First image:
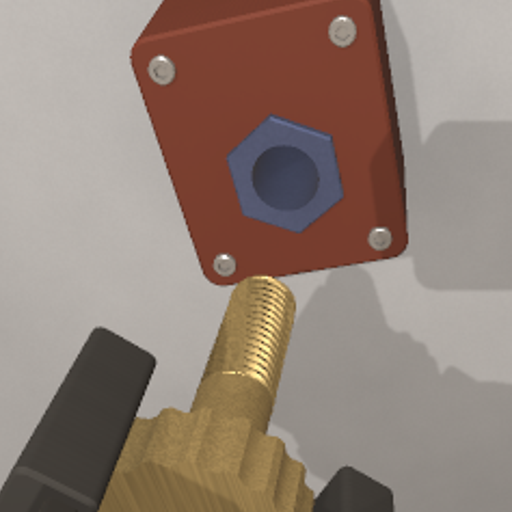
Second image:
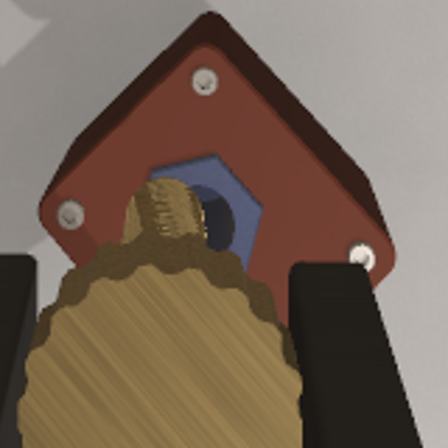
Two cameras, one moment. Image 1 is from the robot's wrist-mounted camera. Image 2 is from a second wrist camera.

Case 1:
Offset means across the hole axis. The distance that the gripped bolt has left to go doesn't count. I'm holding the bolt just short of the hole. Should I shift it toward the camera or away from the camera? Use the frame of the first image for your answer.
I should shift it toward the camera.
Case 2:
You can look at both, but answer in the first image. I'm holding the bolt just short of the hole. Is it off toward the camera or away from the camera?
It's off away from the camera.
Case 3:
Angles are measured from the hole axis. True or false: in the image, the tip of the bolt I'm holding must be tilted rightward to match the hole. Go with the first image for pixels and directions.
False
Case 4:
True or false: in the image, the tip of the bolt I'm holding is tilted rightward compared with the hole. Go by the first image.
True
